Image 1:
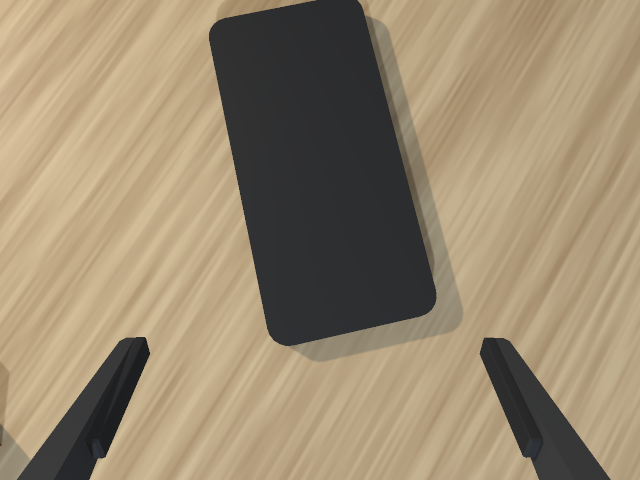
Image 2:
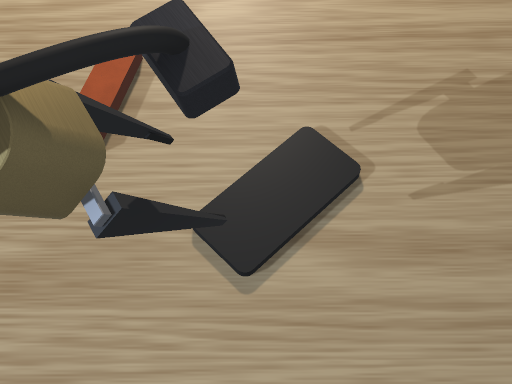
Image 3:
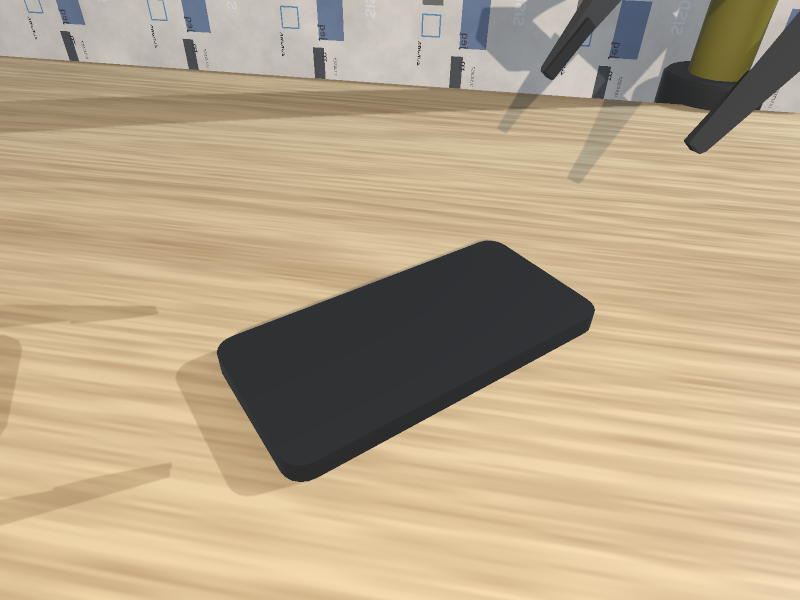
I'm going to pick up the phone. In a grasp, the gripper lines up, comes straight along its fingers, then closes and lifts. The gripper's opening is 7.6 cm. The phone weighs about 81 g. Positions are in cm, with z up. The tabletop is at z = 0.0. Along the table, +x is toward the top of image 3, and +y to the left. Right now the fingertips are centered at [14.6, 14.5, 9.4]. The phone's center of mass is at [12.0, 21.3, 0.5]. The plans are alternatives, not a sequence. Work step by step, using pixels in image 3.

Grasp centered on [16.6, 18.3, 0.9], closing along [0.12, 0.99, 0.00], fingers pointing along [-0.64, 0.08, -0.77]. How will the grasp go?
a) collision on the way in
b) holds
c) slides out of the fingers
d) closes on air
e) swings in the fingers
Open fingertips: [399, 259] and [555, 272]
Their height above the table: 0.9 cm
Way in: clear.
The fingers overlap it by 0.3 cm from their tips.
They meet a corner or a slope.
That's too steep for friction to hold.
Answer: c

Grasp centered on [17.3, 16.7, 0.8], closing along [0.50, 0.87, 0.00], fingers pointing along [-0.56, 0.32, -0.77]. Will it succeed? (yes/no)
Open fingertips: [439, 240] and [582, 284]
Their height above the table: 0.8 cm
Way in: clear.
The fingers overlap it by 0.4 cm from their tips.
They meet a corner or a slope.
That's too steep for friction to hold.
Answer: no

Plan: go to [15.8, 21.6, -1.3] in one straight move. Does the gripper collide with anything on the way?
Path of the gripper's tip: [608, 106] to [408, 310]
Height above the table: 9.4 cm to -1.3 cm
After 10.0 cm, a finger hits the phone at [486, 328].
Answer: Yes.
